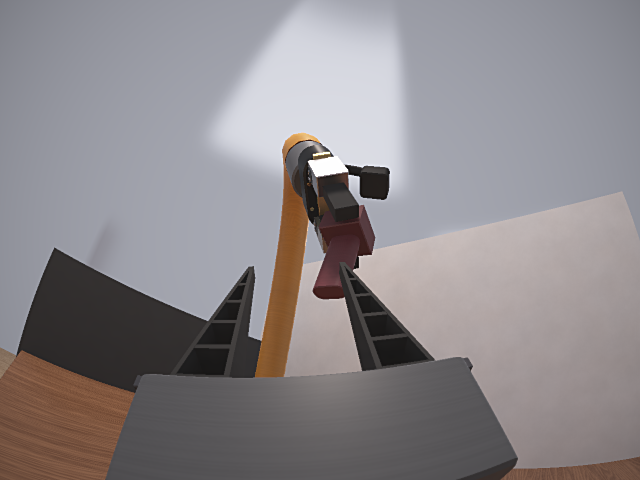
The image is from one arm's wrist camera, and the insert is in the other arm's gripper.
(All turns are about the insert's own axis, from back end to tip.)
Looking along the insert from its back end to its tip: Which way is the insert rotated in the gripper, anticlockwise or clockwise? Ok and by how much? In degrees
clockwise, 17 degrees

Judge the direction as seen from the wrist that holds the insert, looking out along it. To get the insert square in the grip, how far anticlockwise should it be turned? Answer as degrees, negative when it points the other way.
17

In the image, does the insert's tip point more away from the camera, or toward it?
toward

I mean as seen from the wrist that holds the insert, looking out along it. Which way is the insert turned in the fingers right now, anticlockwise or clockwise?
clockwise
